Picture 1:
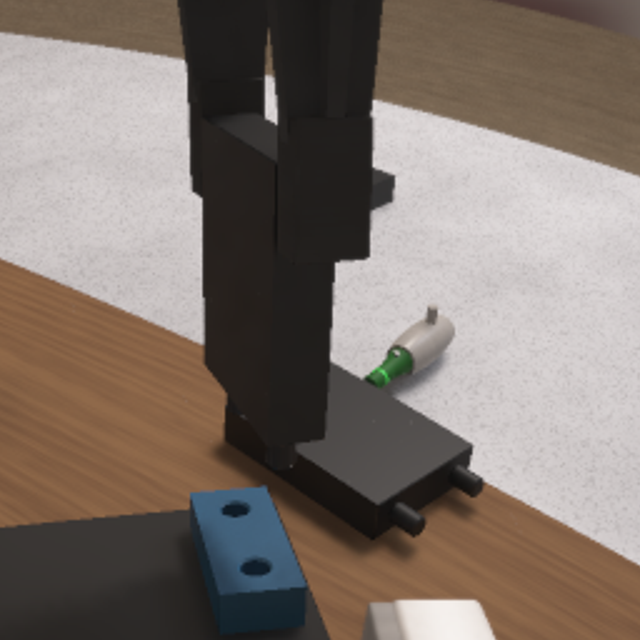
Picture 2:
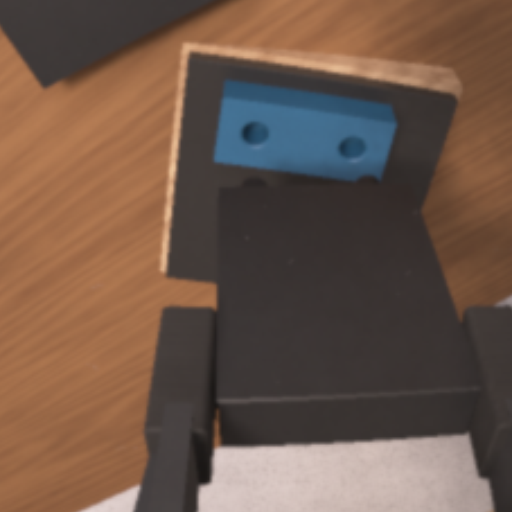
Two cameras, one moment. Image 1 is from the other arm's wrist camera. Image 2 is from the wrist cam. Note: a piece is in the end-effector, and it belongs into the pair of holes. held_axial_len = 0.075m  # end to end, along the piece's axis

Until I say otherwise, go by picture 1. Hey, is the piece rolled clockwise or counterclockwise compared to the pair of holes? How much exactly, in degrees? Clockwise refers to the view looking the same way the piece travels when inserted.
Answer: 9.2° counterclockwise
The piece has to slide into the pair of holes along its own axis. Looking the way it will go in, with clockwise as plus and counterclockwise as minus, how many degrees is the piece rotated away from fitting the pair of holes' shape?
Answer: -9.2°
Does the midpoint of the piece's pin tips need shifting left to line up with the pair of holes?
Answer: Yes
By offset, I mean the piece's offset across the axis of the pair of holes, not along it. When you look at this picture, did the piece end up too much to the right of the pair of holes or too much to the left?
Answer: right
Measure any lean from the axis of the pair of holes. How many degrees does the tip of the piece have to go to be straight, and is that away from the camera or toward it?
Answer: 2.5°, toward the camera
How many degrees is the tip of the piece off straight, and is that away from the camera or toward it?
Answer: 2.5°, away from the camera
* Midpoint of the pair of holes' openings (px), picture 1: (244, 536)
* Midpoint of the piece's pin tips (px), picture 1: (259, 435)
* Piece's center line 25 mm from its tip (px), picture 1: (262, 342)
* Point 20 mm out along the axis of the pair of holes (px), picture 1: (244, 467)
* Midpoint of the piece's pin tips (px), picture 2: (310, 185)
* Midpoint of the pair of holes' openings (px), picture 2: (304, 142)
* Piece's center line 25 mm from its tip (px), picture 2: (321, 246)
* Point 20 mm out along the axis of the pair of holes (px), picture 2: (307, 179)
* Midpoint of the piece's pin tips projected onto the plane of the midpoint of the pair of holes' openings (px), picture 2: (305, 131)
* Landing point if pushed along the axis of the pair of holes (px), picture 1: (258, 534)
